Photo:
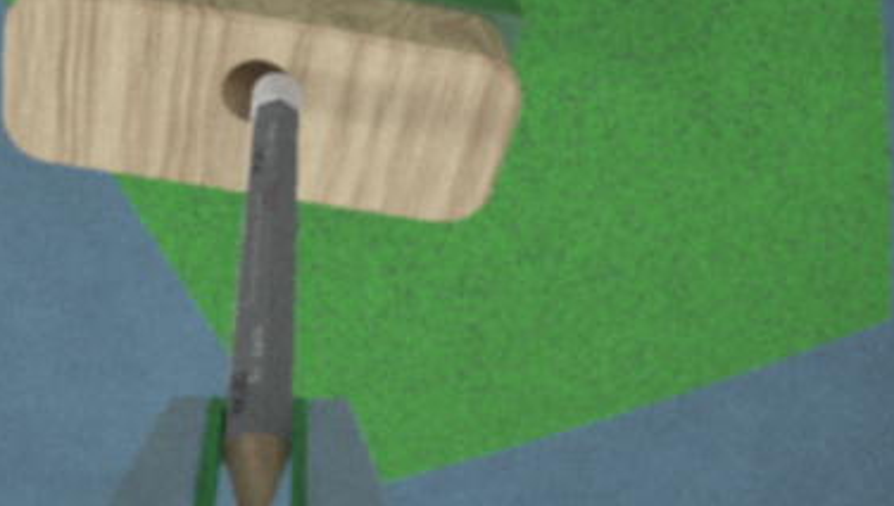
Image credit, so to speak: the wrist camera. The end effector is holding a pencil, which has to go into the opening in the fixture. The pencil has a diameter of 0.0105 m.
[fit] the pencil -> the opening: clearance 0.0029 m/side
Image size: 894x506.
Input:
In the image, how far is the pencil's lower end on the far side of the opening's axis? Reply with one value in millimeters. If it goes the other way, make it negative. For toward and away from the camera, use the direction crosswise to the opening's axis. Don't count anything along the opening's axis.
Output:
-1.8
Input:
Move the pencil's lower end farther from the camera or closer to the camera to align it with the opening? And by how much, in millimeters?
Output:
1.8 mm farther
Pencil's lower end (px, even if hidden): x=277, y=92
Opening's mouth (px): x=257, y=92
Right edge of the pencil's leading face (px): x=296, y=93
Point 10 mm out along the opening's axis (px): x=255, y=114
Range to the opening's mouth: 21.4 cm
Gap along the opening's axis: 2.6 mm
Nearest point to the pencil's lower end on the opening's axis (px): x=257, y=97
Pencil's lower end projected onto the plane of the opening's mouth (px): x=277, y=86
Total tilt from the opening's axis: 0.0 deg
